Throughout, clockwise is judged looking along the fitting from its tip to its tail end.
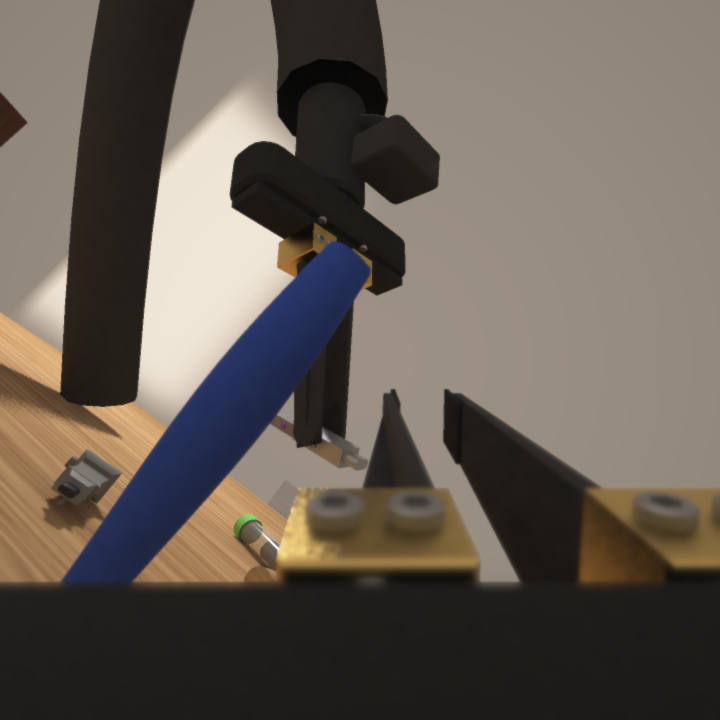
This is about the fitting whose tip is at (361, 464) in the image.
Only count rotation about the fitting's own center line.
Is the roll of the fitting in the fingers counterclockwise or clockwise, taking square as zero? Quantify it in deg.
Counterclockwise, 17°
